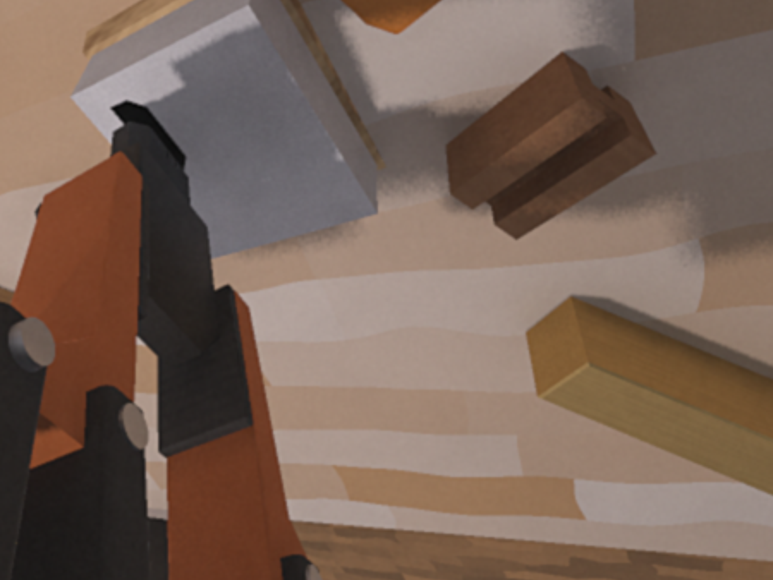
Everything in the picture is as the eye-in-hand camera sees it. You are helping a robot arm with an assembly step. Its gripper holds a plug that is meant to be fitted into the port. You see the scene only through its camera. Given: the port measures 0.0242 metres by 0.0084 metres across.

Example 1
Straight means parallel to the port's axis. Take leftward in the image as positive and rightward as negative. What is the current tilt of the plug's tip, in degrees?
10°
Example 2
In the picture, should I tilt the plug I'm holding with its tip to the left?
No
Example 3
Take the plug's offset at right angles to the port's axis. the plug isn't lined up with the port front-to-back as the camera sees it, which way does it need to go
back, away from the camera
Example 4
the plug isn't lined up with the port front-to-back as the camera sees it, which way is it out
forward, toward the camera
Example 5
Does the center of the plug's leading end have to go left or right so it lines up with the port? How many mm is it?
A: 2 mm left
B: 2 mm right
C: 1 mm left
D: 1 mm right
A
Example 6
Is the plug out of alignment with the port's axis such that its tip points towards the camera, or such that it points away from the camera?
Away
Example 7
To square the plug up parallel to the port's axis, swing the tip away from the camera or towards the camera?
Towards
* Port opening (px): [153, 138]
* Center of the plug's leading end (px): [155, 159]
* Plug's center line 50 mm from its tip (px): [156, 319]
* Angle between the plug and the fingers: 0°
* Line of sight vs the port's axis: 42°
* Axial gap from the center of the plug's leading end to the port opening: 8 mm
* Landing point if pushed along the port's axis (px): [162, 138]
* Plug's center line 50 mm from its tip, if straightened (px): [93, 342]
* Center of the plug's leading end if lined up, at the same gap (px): [145, 158]
